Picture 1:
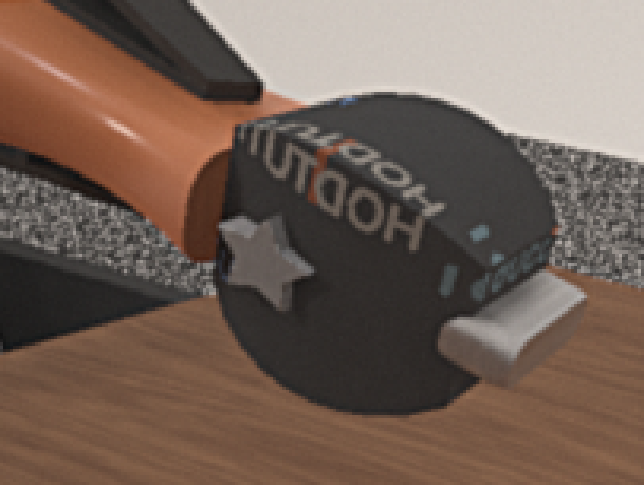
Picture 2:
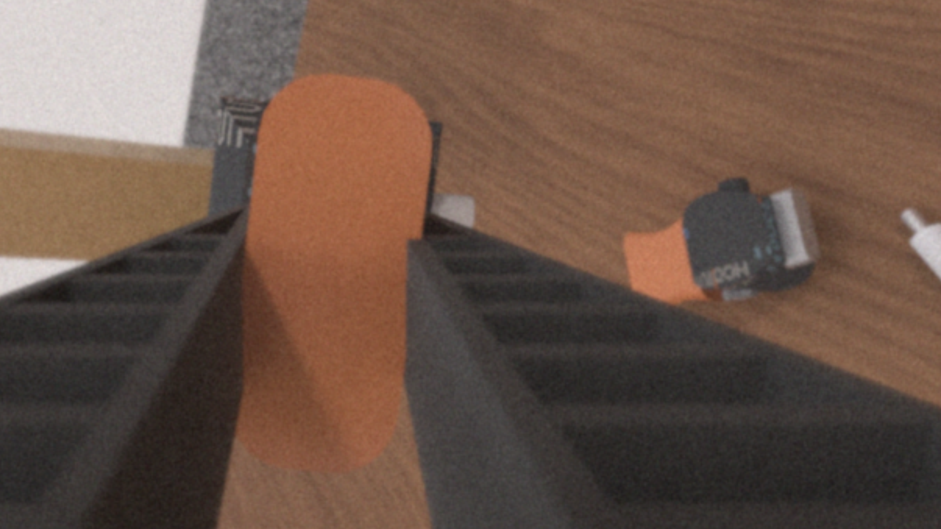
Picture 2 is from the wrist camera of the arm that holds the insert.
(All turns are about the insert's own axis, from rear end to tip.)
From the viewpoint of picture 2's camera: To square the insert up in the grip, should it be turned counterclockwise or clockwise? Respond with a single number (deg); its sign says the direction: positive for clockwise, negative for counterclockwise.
-6.7

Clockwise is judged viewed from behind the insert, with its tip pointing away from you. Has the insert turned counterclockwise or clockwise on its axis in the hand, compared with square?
Clockwise

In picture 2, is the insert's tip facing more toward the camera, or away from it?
Away

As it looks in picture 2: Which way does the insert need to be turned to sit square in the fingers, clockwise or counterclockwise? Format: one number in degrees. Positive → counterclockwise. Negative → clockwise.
+6.7
